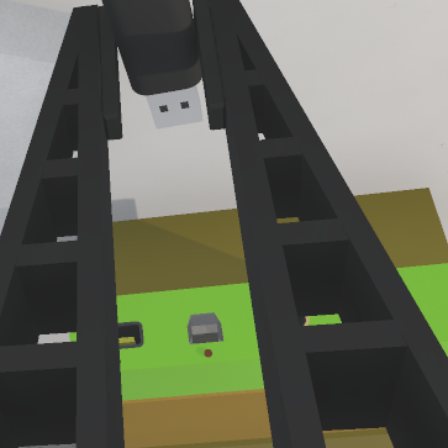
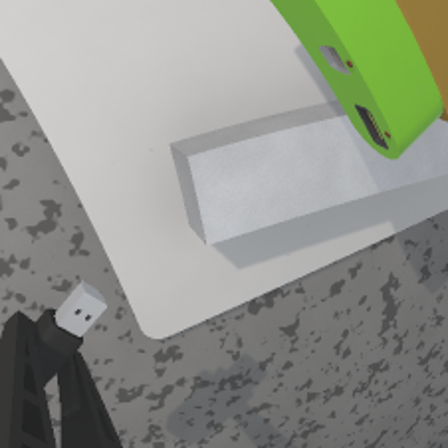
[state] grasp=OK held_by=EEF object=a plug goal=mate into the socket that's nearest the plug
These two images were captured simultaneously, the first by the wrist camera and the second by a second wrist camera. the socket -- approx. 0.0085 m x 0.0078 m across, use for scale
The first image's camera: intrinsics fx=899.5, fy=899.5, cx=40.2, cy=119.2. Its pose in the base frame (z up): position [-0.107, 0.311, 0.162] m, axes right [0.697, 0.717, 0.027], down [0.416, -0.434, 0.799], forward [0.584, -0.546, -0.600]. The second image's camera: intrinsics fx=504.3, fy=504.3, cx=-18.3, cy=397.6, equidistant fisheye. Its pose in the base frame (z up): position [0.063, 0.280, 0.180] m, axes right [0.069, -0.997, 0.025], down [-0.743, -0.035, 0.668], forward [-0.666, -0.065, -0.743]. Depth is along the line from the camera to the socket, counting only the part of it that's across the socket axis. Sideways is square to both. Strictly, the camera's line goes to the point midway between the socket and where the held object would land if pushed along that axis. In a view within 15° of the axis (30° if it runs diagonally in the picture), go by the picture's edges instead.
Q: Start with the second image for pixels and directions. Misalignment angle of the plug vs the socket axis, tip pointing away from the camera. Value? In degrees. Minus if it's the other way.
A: -3

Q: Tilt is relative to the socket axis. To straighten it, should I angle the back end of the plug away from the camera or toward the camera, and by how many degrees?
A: Toward the camera, 3 degrees

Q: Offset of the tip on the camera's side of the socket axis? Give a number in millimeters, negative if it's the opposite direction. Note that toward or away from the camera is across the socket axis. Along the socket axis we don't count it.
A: -3.0

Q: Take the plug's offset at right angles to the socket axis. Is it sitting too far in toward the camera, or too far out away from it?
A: Too far out away from it

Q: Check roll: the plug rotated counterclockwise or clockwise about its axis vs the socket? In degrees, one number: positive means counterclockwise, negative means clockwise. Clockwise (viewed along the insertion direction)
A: -2

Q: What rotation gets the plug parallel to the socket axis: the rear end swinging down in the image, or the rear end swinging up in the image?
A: up

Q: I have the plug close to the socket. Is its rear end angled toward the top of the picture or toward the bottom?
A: Bottom
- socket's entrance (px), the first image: (204, 327)
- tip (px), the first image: (177, 109)
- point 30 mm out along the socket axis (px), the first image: (201, 273)
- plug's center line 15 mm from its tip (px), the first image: (162, 55)
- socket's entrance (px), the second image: (333, 59)
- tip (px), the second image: (93, 291)
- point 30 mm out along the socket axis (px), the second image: (256, 132)
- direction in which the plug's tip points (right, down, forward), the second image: [0.53, -0.64, -0.55]
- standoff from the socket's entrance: 89.3 mm
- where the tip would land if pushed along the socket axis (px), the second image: (332, 65)
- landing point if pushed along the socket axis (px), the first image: (194, 320)

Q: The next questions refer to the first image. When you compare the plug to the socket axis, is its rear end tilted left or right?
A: left

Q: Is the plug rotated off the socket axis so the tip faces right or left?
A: right
